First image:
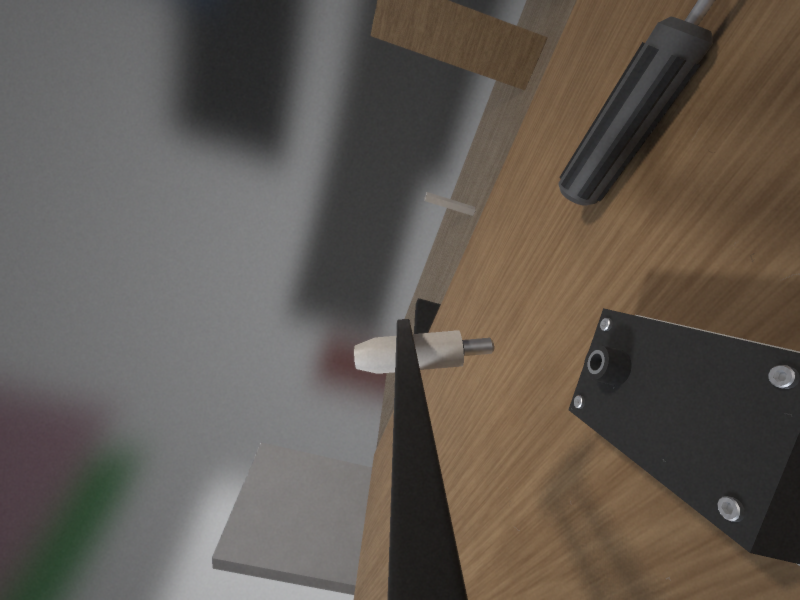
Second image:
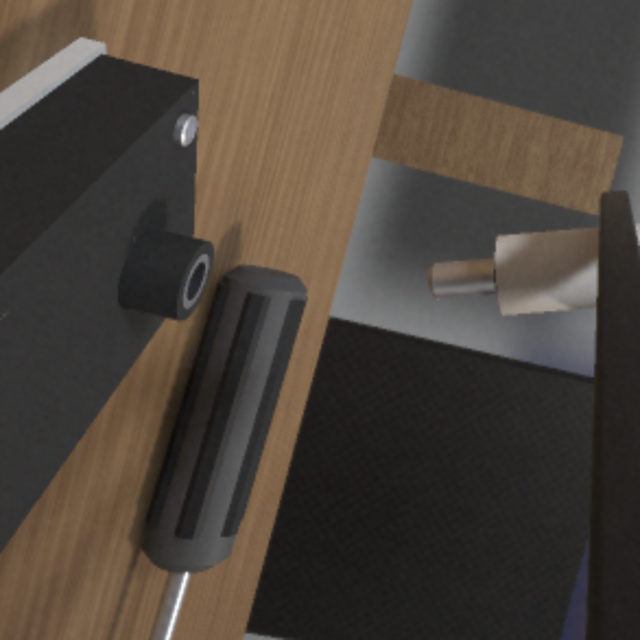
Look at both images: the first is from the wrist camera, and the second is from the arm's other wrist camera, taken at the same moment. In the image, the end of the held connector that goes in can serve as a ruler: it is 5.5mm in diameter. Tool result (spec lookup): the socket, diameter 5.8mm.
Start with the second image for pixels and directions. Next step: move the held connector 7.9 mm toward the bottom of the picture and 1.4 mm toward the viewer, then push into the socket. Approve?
Not yet. Tilt the held connector's back end 18° toward the bottom of the picture and 12° away from the viewer, pivoting on its tip. Then make that move, and slide it straight in.
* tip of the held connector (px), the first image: (492, 345)
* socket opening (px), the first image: (595, 362)
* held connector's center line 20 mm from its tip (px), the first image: (434, 350)
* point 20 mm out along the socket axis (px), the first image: (540, 346)
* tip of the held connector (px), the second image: (431, 281)
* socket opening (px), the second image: (195, 280)
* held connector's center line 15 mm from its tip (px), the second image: (527, 272)
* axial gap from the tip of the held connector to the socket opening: 32.7 mm
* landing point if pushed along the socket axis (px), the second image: (216, 229)
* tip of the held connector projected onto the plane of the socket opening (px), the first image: (580, 369)
